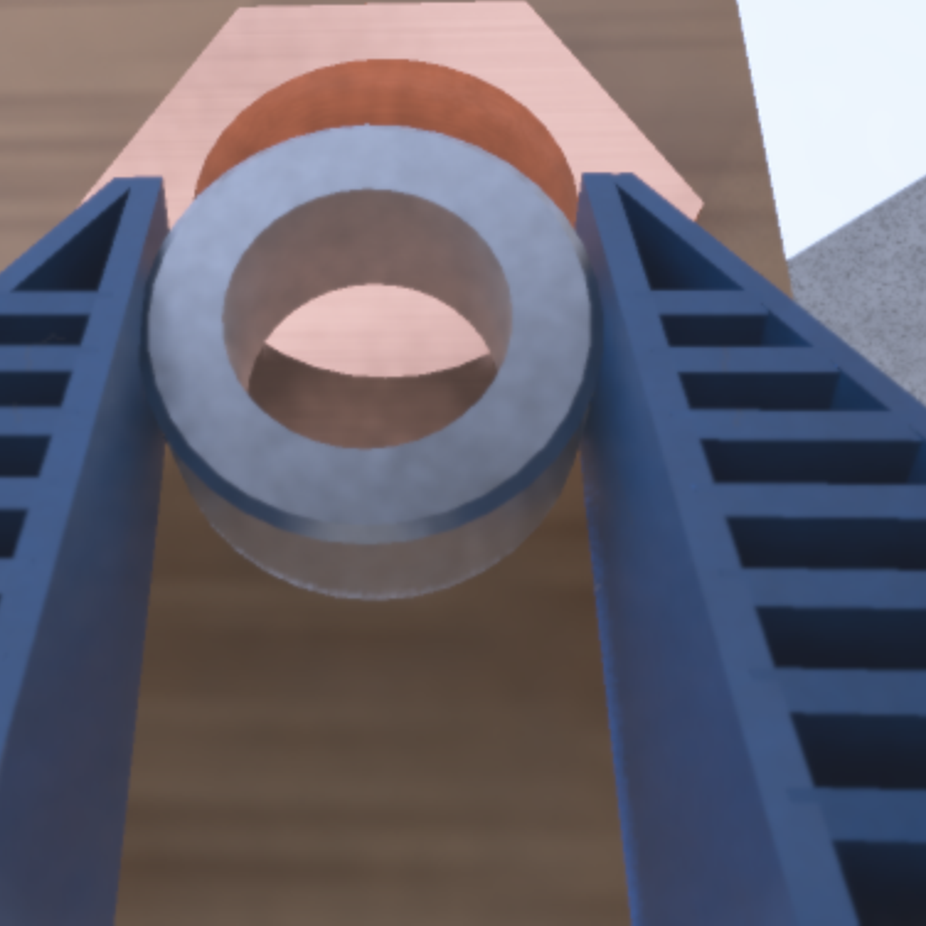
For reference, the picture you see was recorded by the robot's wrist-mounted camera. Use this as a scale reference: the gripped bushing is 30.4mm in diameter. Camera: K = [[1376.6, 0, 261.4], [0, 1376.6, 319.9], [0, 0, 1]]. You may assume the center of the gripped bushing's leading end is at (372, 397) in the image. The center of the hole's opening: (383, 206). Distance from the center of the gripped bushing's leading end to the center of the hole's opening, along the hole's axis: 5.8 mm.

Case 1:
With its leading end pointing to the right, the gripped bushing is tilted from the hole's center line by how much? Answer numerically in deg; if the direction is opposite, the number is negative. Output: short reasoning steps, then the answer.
Leading end at (372, 397)
10 mm back along its center line: (368, 339)
If it were straight, that would be at (373, 329)
The difference has a component of 5.0 px to the left
At about 14.86 px/mm, that's 5.0 / 14.86 = 0.3 mm
Its back end leans asin(0.3 / 10) = 2° that way, so its leading end points to the right
So: 2

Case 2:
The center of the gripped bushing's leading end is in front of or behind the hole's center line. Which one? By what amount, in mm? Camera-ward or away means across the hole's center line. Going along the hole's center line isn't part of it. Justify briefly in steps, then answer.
Leading end at (372, 397), hole at (383, 206)
Gap along the axis ≈ 5.8 mm
Pushed straight in, it lands at (372, 431)
Its miss has a component of 224.5 px toward the viewer
Scale that way ≈ 10.57 px/mm
Offset = 224.5 / 10.57 = 21.2 mm
So: 21.2 mm in front

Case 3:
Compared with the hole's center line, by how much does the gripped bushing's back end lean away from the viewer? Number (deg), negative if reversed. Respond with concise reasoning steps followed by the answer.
If it were straight, the gripped bushing would be seen about 27° from end-on
It's seen about 23° from end-on
Its back end leans 27 - 23 = 4° toward the viewer, so its leading end points away from the viewer
So: -4
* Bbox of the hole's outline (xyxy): [192, 59, 579, 375]
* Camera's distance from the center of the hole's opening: 11.8 cm
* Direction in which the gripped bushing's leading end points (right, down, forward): [0.11, 0.44, 0.89]
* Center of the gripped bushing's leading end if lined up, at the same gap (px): (384, 165)
